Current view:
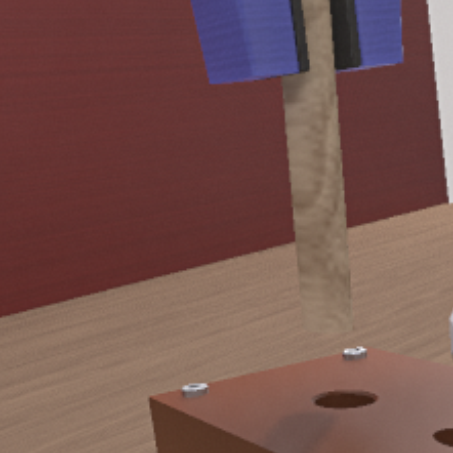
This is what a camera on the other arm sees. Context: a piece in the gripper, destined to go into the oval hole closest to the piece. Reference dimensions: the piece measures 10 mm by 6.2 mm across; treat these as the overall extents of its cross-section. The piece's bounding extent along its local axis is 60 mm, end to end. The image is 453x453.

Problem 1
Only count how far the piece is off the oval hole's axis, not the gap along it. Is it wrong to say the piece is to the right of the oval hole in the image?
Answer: Yes

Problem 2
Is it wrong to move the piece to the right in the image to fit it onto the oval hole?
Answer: No

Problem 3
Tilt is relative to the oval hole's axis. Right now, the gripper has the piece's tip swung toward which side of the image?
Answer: Left

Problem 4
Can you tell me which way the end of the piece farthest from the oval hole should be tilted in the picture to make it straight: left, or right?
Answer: Left

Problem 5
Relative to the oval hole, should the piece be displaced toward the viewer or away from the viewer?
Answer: Toward the viewer

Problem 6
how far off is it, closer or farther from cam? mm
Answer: farther, 6 mm
